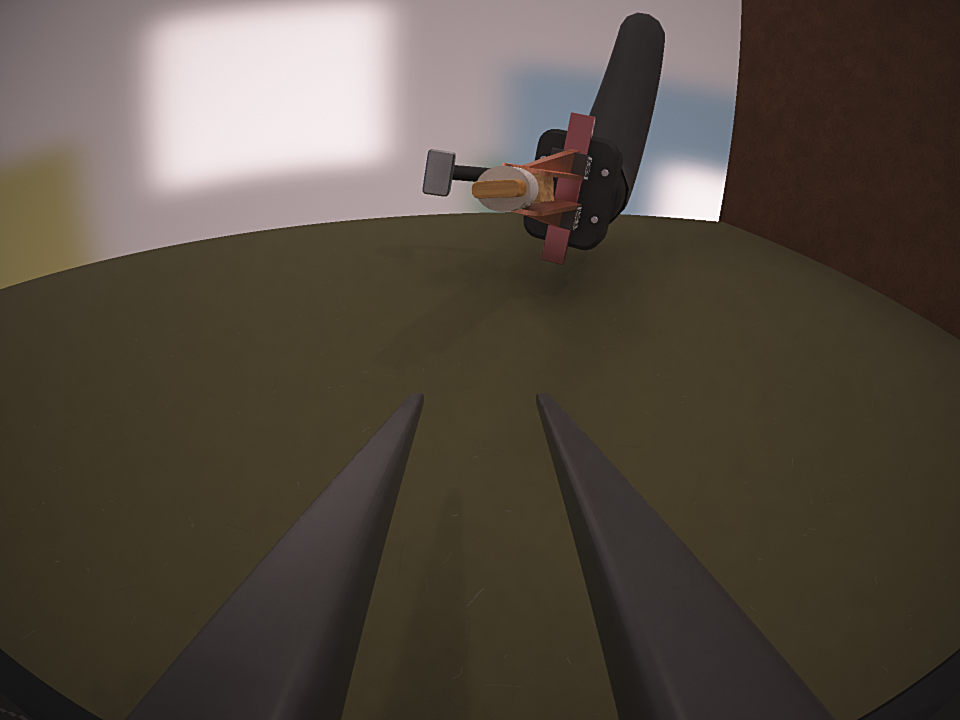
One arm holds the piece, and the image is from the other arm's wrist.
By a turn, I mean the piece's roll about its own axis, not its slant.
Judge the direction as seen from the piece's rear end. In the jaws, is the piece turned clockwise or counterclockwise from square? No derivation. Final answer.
clockwise

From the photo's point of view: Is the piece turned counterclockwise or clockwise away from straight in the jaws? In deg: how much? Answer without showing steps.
counterclockwise, 13 degrees
